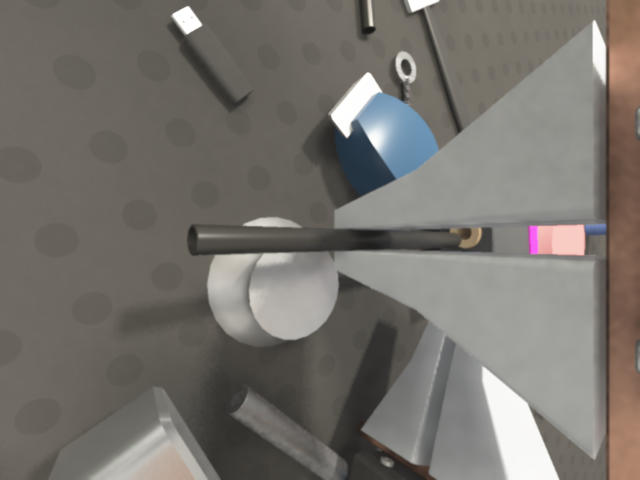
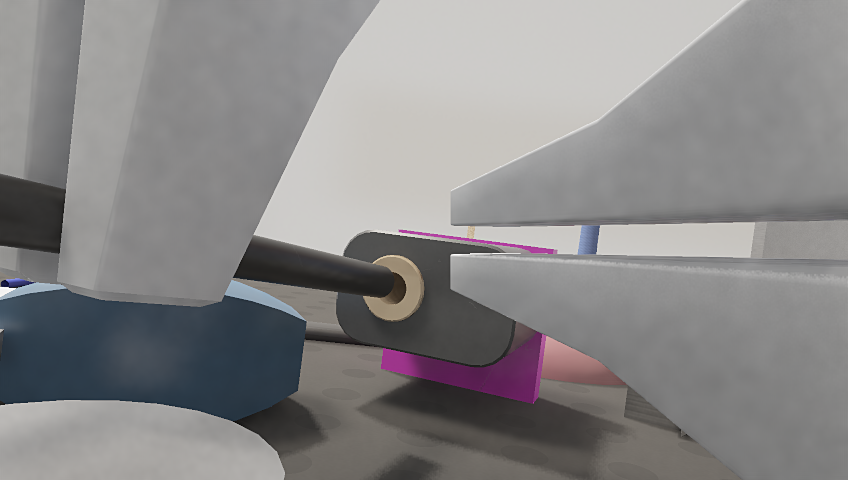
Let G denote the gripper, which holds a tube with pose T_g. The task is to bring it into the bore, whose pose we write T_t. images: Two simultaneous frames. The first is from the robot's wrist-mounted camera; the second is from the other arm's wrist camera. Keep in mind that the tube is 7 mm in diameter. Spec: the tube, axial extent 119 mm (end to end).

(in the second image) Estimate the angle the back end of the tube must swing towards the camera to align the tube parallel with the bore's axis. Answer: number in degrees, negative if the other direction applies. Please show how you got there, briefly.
If it were straight, the tube would be seen about 26° from end-on
It's seen about 30° from end-on
Its back end leans 30 - 26 = 4° away from the camera, so its tip points towards the camera
So: +4
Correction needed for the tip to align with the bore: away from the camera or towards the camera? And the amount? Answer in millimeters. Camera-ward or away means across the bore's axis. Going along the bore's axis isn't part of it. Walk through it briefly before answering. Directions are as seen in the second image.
The second image: tip at (380, 281), bore at (391, 288)
The first image: tip at (454, 240), bore at (464, 232)
Let g be the gap along the axis, d the offset away from the second image's camera, and s the offset downward in the second image
s ≈ -1.7 mm
In the second image it looks 2.2 mm out along the axis: 0.42 g + 0.91 d + 0.01 s = 2.2
In the first image it looks 4.6 mm out along the axis: 0.52 g + 0.1 d + 0.85 s = 4.6
Solving: g = 12.2 mm, d = -3.2 mm
So: away, 3.2 mm
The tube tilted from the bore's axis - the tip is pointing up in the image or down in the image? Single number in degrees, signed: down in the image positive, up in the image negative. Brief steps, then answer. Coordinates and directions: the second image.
Tip at (380, 281)
50 mm back along its center line: (200, 247)
If it were straight, that would be at (219, 293)
The difference has a component of 47.6 px up in the image
At about 7.31 px/mm, that's 47.6 / 7.31 = 6.5 mm
Its back end leans asin(6.5 / 50) = 7° that way, so its tip points down in the image
So: +7
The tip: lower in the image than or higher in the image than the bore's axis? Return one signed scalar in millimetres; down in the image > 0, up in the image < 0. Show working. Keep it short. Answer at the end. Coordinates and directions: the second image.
Tip at (380, 281), bore at (391, 288)
Gap along the axis ≈ 12.3 mm
Pushed straight in, it lands at (402, 280)
Its miss has a component of 7.2 px up in the image
Scale that way ≈ 4.21 px/mm
Offset = 7.2 / 4.21 = 1.7 mm
So: -1.7
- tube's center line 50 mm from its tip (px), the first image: (387, 240)
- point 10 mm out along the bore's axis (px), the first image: (452, 233)
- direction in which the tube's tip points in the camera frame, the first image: [0.76, 0.00, 0.65]
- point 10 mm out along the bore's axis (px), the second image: (372, 290)
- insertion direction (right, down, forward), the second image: [0.36, 0.04, 0.93]
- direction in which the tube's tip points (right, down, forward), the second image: [0.43, 0.16, 0.89]
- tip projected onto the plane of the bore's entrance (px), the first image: (468, 237)
